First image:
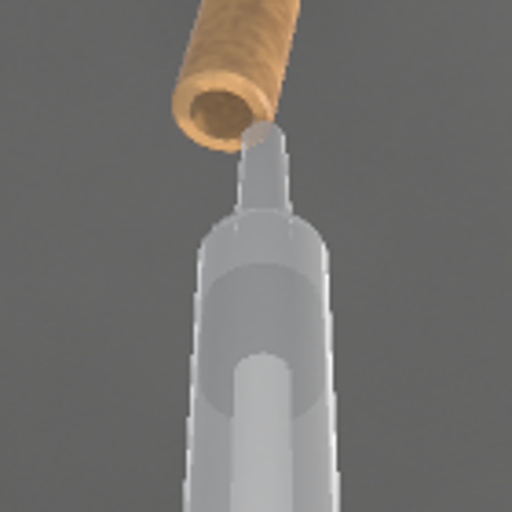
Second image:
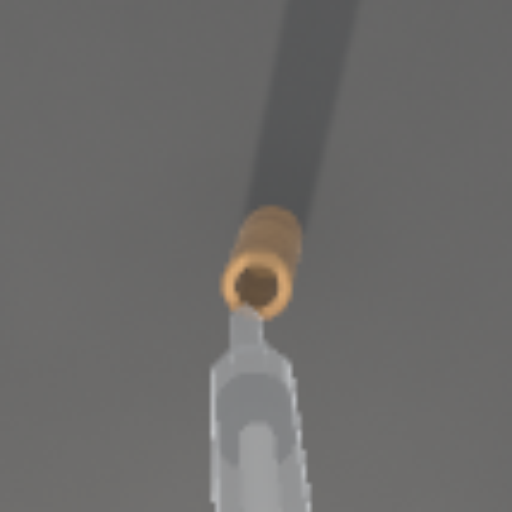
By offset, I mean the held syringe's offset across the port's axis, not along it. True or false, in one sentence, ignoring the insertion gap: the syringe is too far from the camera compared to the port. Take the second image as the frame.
True, it is too far from the camera.
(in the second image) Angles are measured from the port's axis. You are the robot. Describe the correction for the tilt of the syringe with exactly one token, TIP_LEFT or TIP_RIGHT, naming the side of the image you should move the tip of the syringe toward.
TIP_RIGHT
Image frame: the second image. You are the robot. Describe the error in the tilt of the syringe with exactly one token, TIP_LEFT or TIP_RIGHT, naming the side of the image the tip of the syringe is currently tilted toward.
TIP_LEFT
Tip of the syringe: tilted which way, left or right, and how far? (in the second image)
10° to the left
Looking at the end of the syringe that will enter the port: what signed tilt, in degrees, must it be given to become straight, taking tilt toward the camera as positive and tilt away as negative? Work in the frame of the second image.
-6°
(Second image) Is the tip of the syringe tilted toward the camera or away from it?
toward
